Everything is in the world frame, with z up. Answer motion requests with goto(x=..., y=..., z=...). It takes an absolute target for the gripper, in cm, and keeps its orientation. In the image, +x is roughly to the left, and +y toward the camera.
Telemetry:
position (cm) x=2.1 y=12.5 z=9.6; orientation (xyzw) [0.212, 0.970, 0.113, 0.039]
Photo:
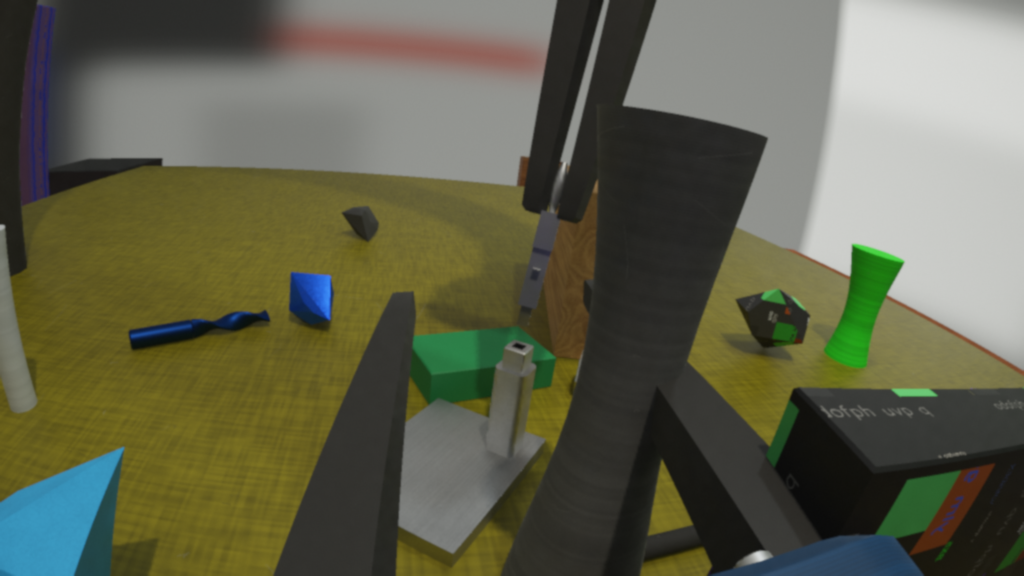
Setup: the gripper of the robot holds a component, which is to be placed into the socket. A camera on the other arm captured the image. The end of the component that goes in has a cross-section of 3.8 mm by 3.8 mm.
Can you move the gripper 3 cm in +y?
goto(x=2.1, y=15.5, z=9.6)
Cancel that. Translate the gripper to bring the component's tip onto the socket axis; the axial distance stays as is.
goto(x=2.1, y=12.5, z=9.6)
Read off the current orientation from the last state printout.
[0.212, 0.970, 0.113, 0.039]
